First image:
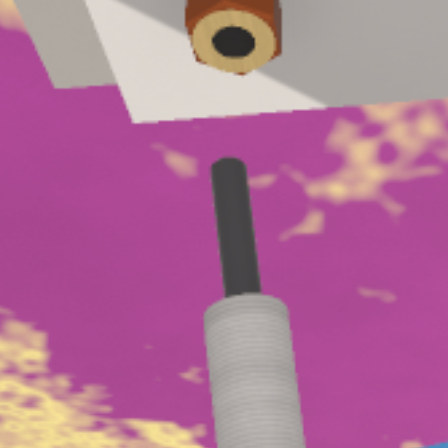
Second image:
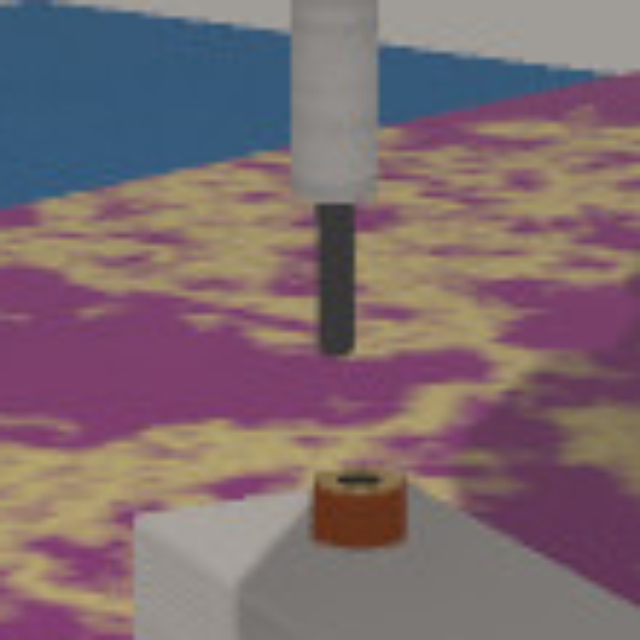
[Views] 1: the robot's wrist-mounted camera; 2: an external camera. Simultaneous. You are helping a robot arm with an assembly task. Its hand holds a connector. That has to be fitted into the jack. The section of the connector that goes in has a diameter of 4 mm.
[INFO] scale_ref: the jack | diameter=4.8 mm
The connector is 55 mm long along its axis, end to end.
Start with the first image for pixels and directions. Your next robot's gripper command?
Swing the connector's tail end 7° to the left and 3° nearer to the camera, pivoting on its tip. Shift the connector 3 mm nearer to the camera. Then slide it straight in.

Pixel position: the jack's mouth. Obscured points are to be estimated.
[233, 42]

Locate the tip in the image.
[227, 164]

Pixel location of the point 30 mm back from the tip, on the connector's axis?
[258, 421]

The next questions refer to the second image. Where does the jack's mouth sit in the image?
[359, 480]

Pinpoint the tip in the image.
[335, 353]

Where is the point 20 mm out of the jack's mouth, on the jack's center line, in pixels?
[361, 294]

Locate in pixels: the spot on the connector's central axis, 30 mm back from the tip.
[334, 76]

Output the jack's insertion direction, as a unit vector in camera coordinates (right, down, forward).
[-0.01, 0.98, 0.18]

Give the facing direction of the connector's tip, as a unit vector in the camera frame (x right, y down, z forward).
[0.00, 0.95, 0.31]

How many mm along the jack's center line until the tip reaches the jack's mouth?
14 mm

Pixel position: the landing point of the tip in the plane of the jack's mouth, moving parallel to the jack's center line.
[334, 481]

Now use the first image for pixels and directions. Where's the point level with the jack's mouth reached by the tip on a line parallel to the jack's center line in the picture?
[230, 59]
